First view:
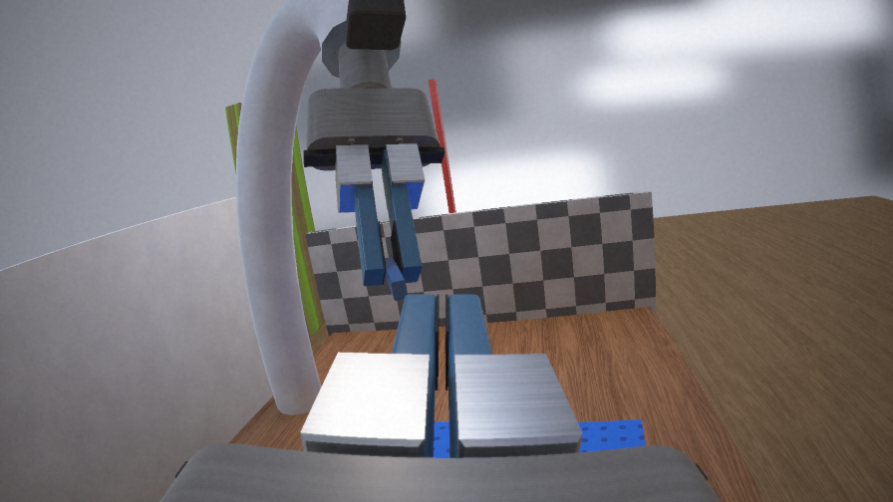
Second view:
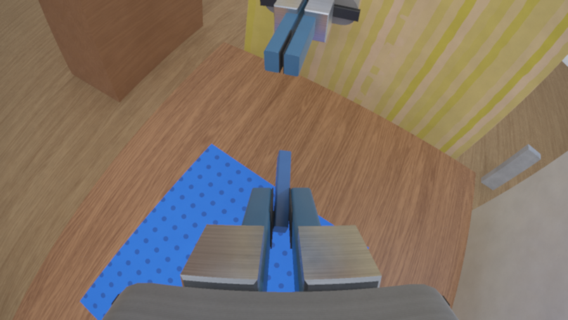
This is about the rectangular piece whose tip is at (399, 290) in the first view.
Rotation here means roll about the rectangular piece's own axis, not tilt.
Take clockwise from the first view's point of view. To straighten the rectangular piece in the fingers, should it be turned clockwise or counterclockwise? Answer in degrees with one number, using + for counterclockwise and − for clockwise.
-9
